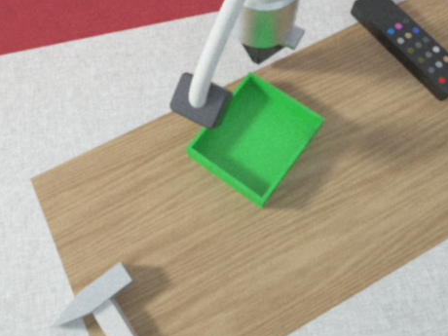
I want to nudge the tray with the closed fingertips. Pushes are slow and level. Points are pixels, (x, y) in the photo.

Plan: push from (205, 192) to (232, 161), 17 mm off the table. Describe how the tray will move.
It slides along with almost no turn.
